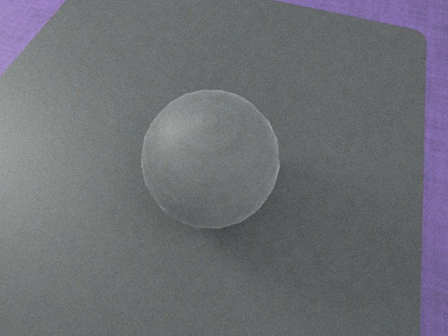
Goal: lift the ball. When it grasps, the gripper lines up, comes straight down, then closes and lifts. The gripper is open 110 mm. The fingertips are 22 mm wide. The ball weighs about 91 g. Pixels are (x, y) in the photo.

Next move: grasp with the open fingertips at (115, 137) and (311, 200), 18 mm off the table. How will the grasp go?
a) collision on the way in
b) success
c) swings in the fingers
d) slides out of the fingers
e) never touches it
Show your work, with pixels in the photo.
Way in: clear.
The fingers overlap it by 48 mm from their tips.
Width at the pads: 66 mm
Once gripped, the pads press on it head-on.
Weight: about 91 g
Center of mass: (210, 158), 2 mm horizontally from the middle of where it's gripped
The pads can hold that.
Answer: b
